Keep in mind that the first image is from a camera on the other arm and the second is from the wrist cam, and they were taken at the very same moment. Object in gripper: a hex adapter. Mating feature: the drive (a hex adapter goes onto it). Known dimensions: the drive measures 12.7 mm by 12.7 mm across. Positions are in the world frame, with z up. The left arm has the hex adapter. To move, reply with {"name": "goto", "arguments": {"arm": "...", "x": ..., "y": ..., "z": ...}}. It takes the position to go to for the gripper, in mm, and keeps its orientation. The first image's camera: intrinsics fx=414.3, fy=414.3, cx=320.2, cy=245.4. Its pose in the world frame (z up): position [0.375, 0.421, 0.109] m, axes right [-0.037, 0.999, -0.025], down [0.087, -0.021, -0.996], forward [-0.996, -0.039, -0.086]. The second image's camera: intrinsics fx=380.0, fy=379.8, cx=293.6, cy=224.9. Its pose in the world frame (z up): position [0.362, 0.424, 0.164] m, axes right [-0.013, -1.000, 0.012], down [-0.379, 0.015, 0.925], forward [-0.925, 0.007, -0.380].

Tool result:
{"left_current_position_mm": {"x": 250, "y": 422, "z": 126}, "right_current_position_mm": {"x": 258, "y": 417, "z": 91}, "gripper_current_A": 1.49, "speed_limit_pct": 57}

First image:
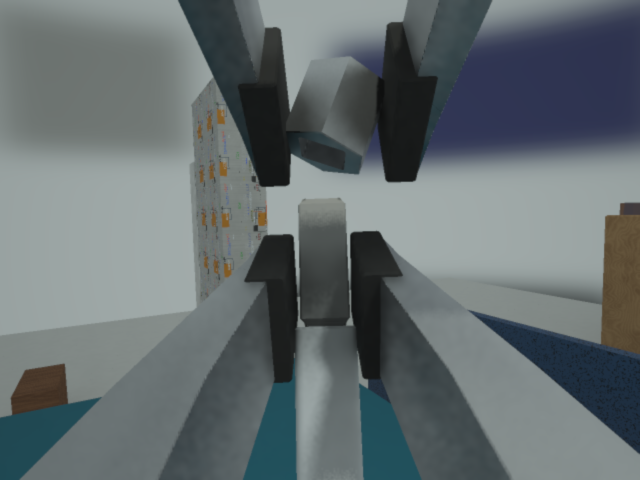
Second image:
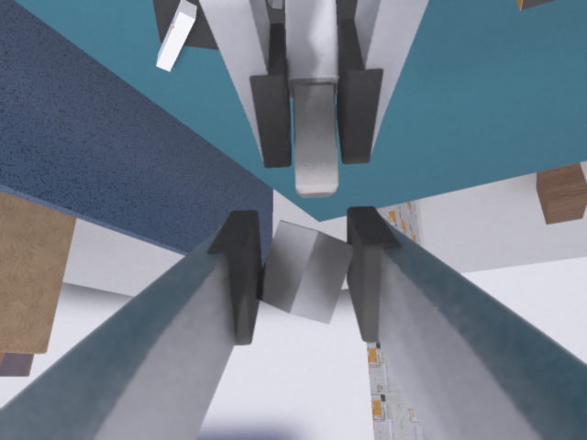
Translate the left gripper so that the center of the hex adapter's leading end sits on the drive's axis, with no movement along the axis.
{"name": "goto", "arguments": {"arm": "left", "x": 245, "y": 421, "z": 125}}

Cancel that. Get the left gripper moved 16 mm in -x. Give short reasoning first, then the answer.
Now at {"x": 250, "y": 422, "z": 126}
Move by {"x": -16, "y": 0, "z": 0}
x: 250 - 16 = 234
y: 422 + 0 = 422
z: 126 + 0 = 126
Answer: {"name": "goto", "arguments": {"arm": "left", "x": 234, "y": 422, "z": 126}}
